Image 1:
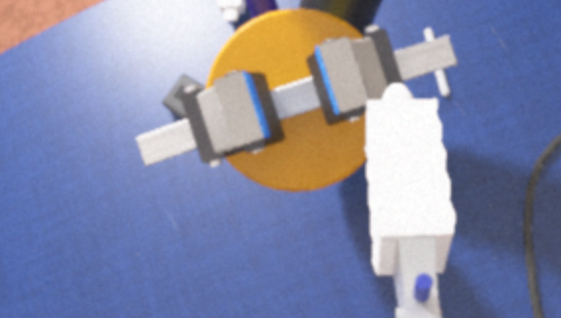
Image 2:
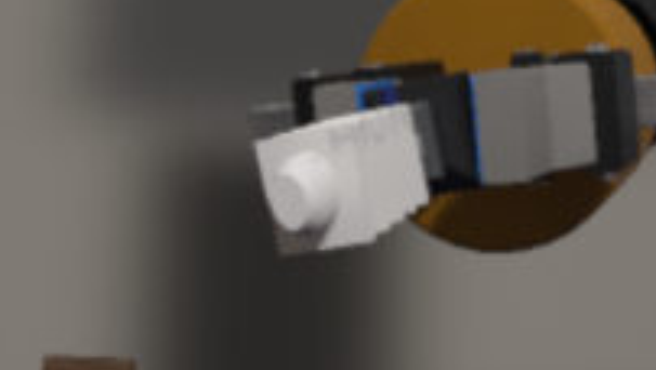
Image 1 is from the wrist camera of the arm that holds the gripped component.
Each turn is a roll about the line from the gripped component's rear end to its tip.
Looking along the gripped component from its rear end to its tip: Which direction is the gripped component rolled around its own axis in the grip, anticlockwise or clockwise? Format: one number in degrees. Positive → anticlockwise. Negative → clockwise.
-6
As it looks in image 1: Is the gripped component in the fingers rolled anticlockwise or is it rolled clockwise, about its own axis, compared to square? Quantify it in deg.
6° clockwise
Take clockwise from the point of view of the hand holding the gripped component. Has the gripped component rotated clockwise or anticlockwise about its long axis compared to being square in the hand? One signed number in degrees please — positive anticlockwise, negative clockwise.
-6
